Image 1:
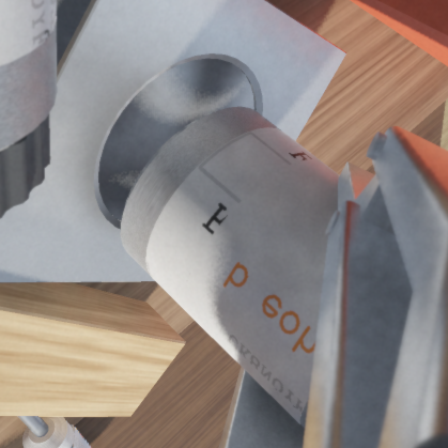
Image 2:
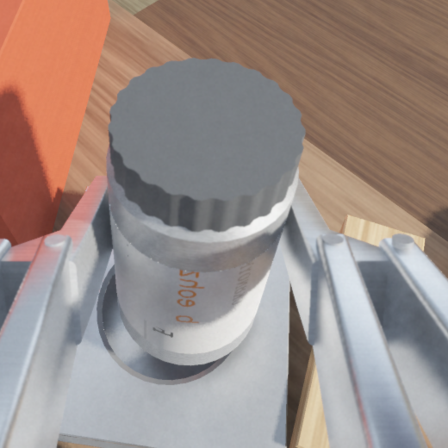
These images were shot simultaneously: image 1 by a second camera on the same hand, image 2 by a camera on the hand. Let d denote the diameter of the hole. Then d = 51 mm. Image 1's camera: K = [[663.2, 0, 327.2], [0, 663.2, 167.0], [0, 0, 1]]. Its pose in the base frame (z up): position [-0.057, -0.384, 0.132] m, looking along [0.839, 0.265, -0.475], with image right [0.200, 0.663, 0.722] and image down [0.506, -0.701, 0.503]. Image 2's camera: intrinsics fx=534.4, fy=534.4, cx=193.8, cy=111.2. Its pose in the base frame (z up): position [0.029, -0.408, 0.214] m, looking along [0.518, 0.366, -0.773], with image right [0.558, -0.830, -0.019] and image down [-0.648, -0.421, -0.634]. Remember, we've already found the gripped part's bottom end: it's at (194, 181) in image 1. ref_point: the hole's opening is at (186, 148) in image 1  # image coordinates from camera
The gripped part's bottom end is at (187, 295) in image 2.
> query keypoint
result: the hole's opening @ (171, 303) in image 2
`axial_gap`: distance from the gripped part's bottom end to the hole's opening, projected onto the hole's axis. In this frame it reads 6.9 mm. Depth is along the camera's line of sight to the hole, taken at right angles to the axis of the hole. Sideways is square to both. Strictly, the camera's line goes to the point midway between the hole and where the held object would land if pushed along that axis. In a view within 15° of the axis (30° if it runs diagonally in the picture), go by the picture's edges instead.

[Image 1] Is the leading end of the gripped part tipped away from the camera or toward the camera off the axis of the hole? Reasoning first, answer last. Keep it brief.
Leading end at (194, 181)
30 mm back along its center line: (275, 252)
If it were straight, that would be at (272, 245)
The difference has a component of 7.2 px away from the camera
At about 1.92 px/mm, that's 7.2 / 1.92 = 3.8 mm
Its back end leans asin(3.8 / 30) = 7° that way, so its leading end points toward the camera
Answer: toward

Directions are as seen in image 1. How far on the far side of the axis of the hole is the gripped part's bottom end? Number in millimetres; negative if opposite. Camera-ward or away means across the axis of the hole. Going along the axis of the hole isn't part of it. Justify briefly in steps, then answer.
Image 1: leading end at (194, 181), hole at (186, 148)
Image 2: leading end at (187, 295), hole at (171, 303)
Let g be the gap along the axis, d the offset away from image 1's camera, and s the offset downward in image 1
s ≈ 5.5 mm
In image 1 it looks 7.1 mm out along the axis: 0.78 g + 0.63 d - 0.01 s = 7.1
In image 2 it looks 6.2 mm across the axis (right is positive): 0.57 d + 0.82 s = 6.2
Solving: g = 6.8 mm, d = 3.0 mm
Answer: 3.0

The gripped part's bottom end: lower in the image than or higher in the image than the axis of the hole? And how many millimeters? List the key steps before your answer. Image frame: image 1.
Leading end at (194, 181), hole at (186, 148)
Gap along the axis ≈ 6.9 mm
Pushed straight in, it lands at (178, 168)
Its miss has a component of 20.8 px down in the image
Scale that way ≈ 3.79 px/mm
Offset = 20.8 / 3.79 = 5.5 mm
Answer: 5.5 mm lower
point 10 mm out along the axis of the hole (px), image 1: (210, 167)
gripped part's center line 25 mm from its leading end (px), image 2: (191, 259)
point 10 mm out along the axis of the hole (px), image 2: (169, 293)
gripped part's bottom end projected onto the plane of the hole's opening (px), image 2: (188, 302)
